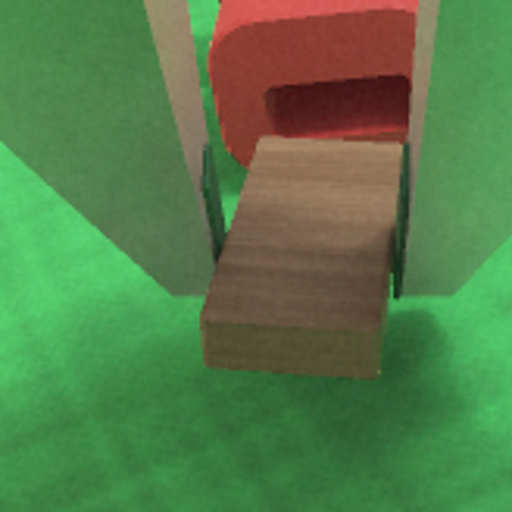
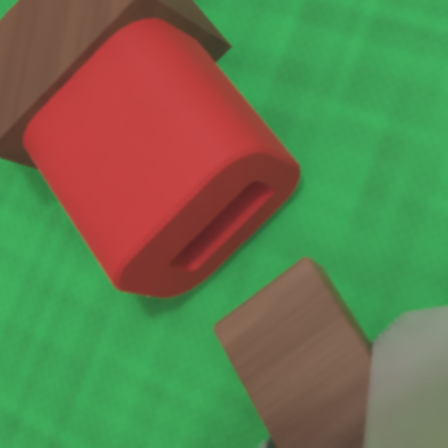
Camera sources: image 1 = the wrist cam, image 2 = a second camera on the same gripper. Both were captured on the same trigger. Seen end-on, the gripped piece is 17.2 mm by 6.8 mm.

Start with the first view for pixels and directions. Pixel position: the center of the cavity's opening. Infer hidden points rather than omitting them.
(339, 108)
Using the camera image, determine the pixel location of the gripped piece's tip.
(331, 162)
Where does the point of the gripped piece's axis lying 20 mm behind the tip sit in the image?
(310, 256)
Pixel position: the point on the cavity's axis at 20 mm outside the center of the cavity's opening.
(335, 198)
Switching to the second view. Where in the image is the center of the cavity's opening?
(222, 227)
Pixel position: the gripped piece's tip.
(266, 294)
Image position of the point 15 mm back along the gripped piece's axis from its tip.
(319, 384)
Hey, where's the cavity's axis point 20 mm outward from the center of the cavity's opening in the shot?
(300, 332)
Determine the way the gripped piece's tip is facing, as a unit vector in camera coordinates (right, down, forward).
[-0.48, -0.68, 0.56]
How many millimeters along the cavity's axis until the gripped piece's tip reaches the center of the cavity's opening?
12.6 mm
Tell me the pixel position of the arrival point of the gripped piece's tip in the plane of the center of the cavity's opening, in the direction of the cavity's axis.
(219, 230)
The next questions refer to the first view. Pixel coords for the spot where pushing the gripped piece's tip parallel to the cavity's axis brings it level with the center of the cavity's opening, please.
(334, 108)
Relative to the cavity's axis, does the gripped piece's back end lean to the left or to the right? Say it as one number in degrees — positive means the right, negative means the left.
-5
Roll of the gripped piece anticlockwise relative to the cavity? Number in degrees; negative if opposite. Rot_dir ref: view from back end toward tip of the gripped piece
-7
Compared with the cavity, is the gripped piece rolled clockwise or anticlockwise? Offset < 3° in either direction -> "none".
clockwise
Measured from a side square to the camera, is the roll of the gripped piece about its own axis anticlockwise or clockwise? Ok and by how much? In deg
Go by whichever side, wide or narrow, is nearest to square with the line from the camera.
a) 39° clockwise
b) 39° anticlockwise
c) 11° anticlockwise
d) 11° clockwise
c
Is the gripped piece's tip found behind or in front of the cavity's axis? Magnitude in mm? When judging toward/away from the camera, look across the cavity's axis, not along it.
0.0 mm
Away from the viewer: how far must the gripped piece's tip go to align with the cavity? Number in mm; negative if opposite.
0.0
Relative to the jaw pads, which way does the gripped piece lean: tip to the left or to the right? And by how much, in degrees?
6° right
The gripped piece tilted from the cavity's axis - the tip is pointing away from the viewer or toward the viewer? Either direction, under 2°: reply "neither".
away
